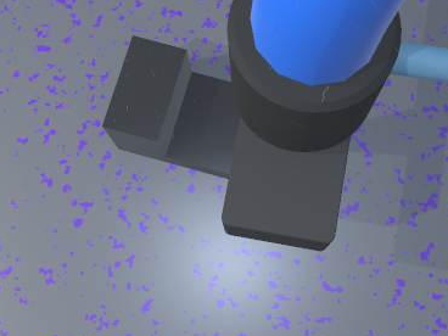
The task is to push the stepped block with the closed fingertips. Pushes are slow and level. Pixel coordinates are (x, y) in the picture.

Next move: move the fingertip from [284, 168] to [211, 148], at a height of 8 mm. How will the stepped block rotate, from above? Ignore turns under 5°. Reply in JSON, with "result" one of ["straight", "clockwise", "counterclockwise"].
{"result": "clockwise"}

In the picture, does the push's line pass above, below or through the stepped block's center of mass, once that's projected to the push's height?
Below it

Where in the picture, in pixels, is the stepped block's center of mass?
[170, 109]

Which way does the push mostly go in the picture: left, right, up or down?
left
